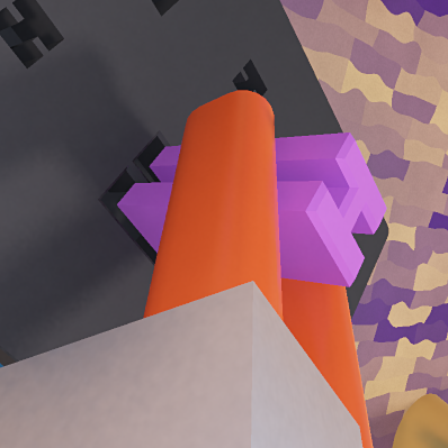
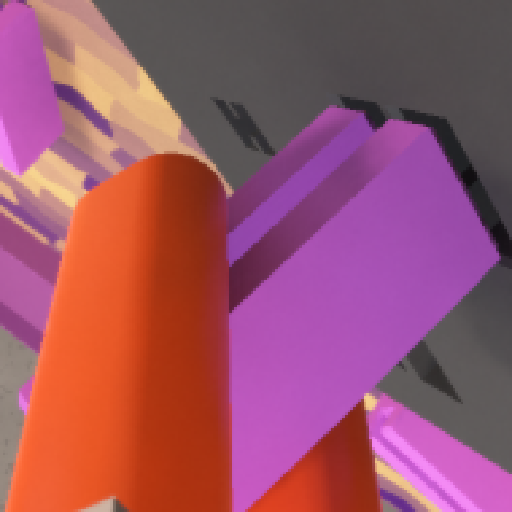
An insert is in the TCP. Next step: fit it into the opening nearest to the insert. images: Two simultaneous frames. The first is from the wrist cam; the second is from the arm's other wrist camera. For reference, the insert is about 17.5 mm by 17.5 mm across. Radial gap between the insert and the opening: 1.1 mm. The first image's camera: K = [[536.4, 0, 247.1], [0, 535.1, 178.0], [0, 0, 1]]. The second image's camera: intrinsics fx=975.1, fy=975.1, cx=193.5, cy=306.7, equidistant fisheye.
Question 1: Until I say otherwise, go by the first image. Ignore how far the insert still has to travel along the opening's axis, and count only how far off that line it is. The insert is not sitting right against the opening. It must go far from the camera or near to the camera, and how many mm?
Near to the camera, by 0.9 mm.

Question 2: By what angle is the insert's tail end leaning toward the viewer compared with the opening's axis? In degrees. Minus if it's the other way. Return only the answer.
0

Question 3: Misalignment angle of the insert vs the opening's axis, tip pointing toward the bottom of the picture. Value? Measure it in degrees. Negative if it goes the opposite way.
0

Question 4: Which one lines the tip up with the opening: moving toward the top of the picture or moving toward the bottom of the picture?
up
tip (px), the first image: (162, 203)
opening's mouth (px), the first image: (158, 199)
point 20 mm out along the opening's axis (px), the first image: (225, 200)
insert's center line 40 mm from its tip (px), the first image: (318, 208)
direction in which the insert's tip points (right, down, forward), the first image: [-0.76, 0.01, 0.66]
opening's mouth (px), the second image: (426, 181)
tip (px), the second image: (420, 174)
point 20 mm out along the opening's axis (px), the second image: (294, 309)
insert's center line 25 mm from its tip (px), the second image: (251, 334)
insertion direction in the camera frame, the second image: [0.72, -0.68, 0.12]
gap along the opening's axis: 0.02 cm
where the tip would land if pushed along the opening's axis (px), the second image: (421, 172)
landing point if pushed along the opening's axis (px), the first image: (161, 203)

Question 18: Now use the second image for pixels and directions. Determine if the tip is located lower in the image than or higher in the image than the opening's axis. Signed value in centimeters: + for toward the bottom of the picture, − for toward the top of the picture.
-0.10

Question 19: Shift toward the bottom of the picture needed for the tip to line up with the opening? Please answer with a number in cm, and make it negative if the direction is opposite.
+0.10

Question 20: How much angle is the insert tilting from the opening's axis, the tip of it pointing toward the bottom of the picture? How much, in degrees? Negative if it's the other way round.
0
